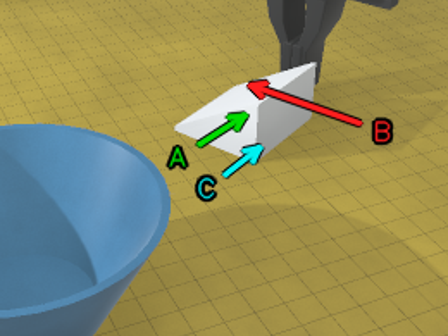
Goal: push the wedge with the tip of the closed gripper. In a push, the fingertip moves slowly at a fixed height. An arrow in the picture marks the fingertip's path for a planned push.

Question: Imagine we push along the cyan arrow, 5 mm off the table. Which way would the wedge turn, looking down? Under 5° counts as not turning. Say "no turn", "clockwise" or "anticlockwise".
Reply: anticlockwise
